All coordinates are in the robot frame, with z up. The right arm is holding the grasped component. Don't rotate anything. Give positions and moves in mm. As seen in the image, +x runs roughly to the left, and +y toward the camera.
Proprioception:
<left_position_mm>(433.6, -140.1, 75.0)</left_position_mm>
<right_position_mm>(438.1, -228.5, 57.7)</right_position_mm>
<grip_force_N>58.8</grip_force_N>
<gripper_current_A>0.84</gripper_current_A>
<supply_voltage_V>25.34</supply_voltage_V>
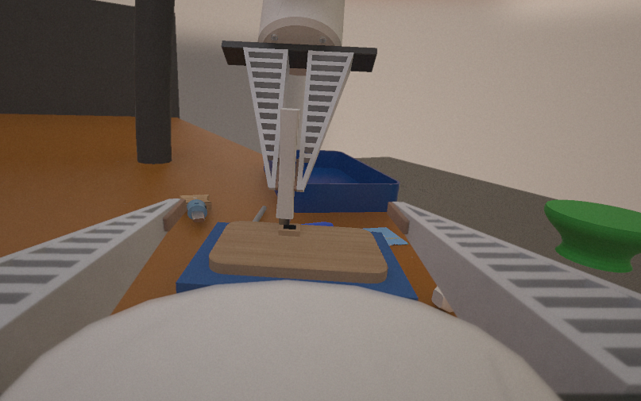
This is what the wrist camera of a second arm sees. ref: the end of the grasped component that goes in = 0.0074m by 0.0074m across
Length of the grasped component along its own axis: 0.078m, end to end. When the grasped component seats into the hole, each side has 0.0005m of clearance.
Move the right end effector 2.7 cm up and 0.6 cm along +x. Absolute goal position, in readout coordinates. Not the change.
(444.1, -228.5, 84.7)
